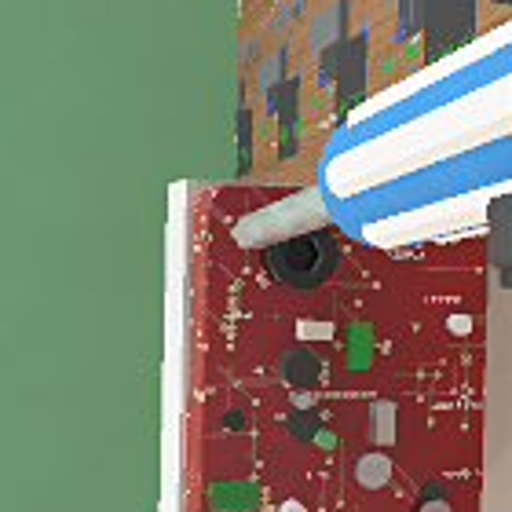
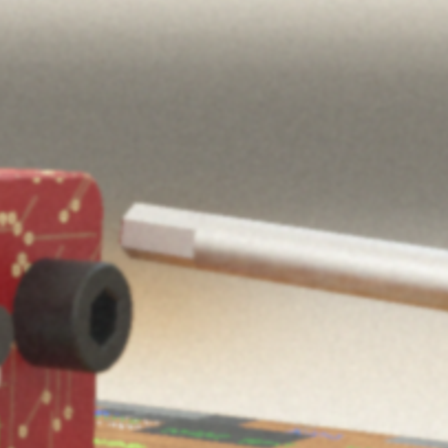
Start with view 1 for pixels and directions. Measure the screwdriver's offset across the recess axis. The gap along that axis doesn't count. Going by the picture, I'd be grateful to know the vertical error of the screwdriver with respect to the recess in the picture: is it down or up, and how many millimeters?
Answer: Up, 4 mm
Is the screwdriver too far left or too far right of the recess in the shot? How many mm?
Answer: Left, 10 mm
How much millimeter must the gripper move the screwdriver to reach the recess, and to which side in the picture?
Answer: 10 mm to the right
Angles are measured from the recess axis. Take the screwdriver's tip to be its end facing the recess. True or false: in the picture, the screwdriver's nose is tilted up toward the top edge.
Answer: False
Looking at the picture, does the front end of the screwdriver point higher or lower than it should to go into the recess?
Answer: lower
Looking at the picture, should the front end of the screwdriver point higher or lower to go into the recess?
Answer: higher
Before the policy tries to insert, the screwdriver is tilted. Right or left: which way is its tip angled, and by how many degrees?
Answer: Left, 6 degrees
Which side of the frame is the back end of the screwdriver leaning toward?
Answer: Right
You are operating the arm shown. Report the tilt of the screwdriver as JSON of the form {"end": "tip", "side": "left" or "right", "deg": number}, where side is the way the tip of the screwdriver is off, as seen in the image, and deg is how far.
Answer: {"end": "tip", "side": "left", "deg": 6}
